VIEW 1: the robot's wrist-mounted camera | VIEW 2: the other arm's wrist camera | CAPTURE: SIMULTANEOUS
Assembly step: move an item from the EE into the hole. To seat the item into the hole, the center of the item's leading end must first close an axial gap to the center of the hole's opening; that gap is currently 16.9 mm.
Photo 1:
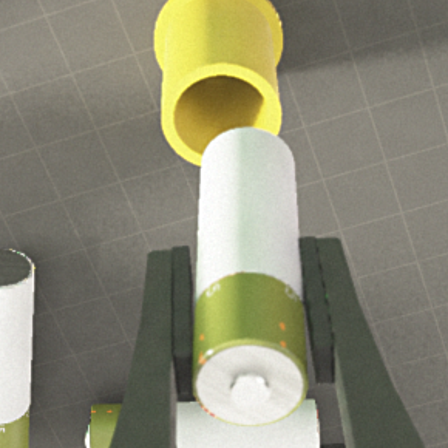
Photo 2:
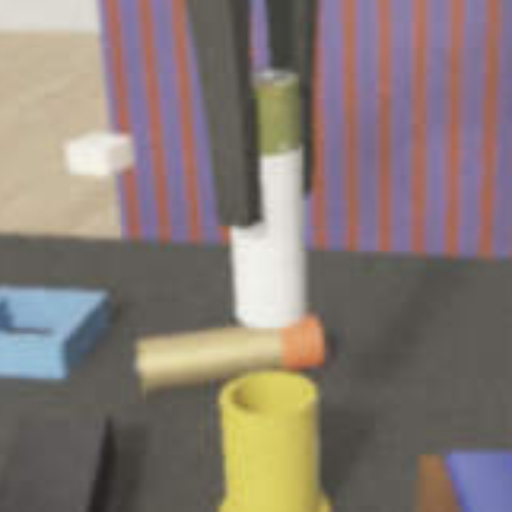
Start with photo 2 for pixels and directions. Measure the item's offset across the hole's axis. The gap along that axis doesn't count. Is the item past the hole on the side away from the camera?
Yes
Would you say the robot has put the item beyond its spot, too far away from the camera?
Yes
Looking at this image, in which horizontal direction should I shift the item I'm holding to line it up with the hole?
To the left.
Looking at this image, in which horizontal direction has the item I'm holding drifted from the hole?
To the right.
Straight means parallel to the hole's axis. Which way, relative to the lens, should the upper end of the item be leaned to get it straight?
Away from the lens
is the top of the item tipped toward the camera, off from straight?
yes
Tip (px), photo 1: (248,165)
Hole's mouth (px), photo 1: (221,117)
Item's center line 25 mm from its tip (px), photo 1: (248,262)
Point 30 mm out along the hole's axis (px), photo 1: (224,216)
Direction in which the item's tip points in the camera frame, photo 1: [0.05, -0.54, 0.84]
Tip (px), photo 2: (272,313)
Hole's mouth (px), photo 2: (268,394)
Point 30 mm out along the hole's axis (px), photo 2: (261,261)
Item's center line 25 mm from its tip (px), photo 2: (266,201)
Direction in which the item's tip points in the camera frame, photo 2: [0.01, 0.92, 0.40]
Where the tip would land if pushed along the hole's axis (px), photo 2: (275,385)
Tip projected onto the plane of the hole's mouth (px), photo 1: (244,113)
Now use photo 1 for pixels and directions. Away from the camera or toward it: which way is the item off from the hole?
toward
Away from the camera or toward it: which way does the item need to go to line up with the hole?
away
